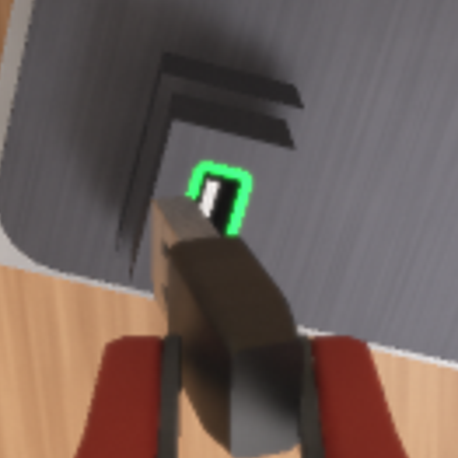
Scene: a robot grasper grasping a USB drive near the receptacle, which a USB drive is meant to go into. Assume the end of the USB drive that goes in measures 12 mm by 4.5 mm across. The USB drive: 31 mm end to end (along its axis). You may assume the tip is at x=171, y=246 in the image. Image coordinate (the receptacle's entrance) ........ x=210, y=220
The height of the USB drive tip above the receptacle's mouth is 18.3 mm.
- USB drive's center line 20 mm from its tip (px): x=228, y=338
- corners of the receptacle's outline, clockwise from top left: x=203, y=170, x=243, y=179, x=216, y=269, x=178, y=260
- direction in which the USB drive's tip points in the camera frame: [-0.29, -0.43, 0.85]
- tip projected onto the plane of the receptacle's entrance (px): x=172, y=188

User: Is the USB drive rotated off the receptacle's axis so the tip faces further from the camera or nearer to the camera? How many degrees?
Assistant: nearer, 4°

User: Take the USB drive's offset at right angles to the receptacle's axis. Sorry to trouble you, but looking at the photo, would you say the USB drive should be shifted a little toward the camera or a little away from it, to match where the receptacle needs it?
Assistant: away

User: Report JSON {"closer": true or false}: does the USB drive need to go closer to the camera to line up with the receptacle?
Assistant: {"closer": false}

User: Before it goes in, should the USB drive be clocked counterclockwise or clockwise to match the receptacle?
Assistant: clockwise

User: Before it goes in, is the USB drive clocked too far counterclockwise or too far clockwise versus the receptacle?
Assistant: counterclockwise

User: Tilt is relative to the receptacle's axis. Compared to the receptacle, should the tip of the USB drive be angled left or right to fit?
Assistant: Right.

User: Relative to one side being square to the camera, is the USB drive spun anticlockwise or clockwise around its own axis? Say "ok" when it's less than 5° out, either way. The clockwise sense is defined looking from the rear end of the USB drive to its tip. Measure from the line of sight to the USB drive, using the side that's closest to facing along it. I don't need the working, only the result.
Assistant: clockwise
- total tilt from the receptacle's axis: 16°
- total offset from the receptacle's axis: 6.4 mm
